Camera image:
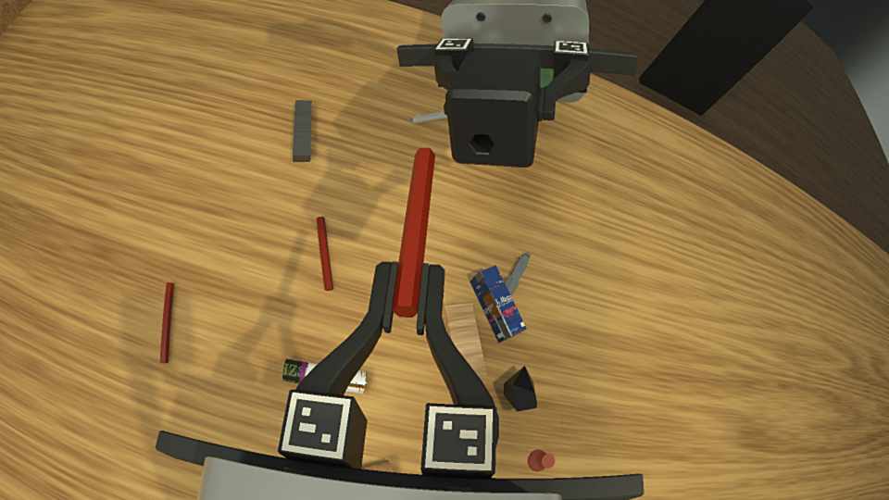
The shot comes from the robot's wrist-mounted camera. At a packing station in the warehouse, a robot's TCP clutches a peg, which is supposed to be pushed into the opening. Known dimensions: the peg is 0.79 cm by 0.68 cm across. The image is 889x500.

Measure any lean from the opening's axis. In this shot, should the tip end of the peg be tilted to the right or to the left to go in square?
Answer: It should be tilted to the right.
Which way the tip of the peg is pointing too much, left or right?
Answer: It points too much to the left.
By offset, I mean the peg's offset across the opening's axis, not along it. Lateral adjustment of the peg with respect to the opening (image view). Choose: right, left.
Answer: Right
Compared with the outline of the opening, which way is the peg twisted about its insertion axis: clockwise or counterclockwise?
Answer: It's twisted clockwise.
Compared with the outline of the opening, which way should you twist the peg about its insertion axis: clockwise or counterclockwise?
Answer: Twist it counterclockwise.
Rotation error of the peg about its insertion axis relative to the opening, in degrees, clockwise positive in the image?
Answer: +7
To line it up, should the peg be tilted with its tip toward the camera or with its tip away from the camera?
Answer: Tilt it 3° with its tip away from the camera.
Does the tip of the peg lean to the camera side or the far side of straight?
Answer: It leans to the camera side, by 3°.
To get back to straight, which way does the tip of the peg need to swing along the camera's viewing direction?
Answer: Away from the camera
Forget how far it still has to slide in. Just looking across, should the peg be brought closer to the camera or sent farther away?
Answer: closer
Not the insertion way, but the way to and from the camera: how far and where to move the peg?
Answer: 12 mm closer to the camera
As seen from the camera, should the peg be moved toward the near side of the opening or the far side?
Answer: near
